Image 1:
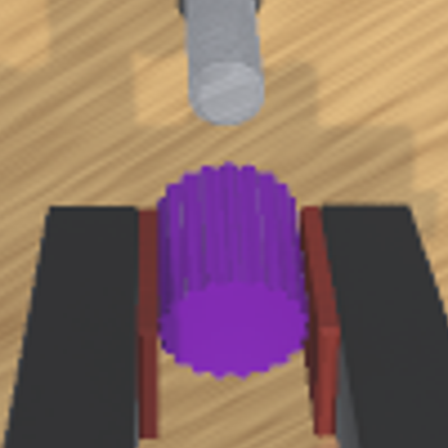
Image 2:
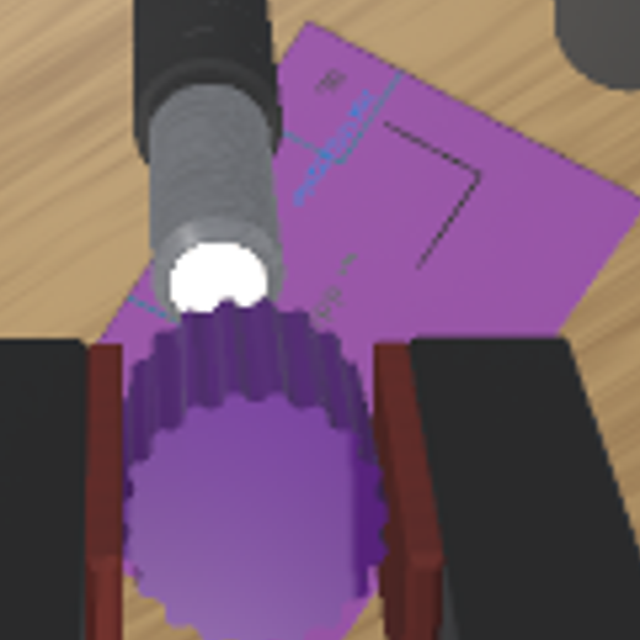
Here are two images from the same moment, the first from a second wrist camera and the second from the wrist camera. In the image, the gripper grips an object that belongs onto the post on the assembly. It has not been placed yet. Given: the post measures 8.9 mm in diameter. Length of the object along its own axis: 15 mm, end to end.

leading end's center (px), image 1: (226, 211)
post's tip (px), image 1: (227, 100)
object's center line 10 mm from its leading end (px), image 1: (231, 291)
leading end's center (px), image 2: (244, 415)
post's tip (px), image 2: (218, 285)
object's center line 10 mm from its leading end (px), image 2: (251, 486)
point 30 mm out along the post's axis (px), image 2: (236, 564)
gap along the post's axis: 17.7 mm
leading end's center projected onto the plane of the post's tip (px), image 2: (232, 264)
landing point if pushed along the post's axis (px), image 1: (219, 111)
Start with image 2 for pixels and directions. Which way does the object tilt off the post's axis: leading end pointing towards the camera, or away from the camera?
away
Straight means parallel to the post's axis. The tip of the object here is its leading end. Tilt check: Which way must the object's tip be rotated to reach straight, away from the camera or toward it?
The tip must be rotated 10° toward the camera.
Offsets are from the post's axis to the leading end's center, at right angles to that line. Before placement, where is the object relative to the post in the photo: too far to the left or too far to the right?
It's too far to the right.
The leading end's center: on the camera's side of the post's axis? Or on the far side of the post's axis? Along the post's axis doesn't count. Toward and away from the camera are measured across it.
camera's side
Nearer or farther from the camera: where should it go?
farther
